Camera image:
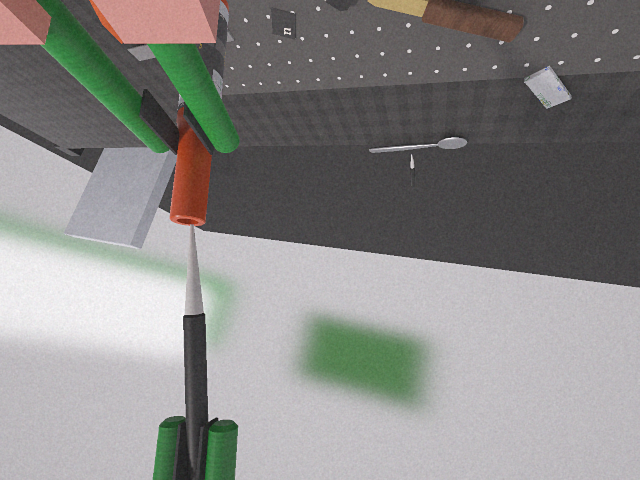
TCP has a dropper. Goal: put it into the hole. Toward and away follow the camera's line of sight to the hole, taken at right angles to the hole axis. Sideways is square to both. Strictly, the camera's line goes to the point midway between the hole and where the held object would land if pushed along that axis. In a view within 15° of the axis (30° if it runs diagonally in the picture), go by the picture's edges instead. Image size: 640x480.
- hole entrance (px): (187, 221)
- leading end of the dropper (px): (191, 224)
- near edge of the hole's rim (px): (187, 218)
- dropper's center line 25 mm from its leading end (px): (193, 284)
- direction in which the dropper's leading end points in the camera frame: [-0.03, -1.00, 0.01]
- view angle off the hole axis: 74 degrees
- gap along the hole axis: 1.0 mm
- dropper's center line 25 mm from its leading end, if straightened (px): (185, 285)
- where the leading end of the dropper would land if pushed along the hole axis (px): (192, 222)
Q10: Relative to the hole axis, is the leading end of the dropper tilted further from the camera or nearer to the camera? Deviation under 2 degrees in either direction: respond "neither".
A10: nearer
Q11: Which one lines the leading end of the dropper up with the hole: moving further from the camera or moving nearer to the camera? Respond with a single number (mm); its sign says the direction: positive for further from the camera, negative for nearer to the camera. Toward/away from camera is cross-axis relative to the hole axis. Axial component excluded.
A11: -0.6
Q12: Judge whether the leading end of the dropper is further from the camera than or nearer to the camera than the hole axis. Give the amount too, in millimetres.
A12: 0.6 mm further
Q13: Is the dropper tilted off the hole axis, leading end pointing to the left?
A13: yes
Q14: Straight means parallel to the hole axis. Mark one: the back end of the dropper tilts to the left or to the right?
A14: right
